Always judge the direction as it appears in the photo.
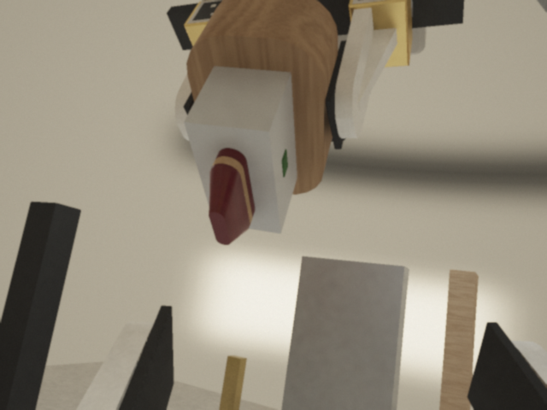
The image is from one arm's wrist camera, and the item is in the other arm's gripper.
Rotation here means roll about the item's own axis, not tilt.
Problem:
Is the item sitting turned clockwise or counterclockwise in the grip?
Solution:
clockwise
